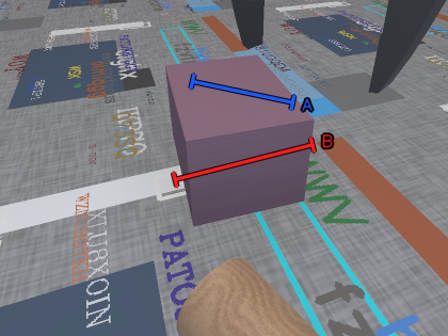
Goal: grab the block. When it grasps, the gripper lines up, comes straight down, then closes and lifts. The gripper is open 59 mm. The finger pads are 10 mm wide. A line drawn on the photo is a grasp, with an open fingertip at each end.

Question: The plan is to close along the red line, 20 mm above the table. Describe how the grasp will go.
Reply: It's held firmly, and lifts cleanly.
